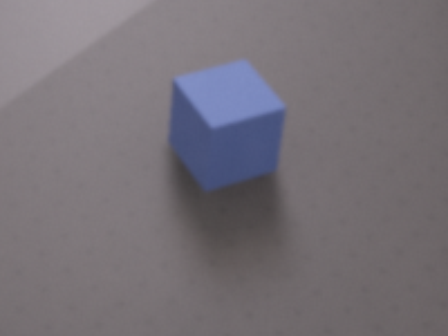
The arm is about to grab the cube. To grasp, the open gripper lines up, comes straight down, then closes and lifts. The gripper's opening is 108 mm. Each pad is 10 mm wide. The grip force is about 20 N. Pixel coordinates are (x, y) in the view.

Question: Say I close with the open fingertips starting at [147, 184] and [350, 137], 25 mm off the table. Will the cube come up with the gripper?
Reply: No
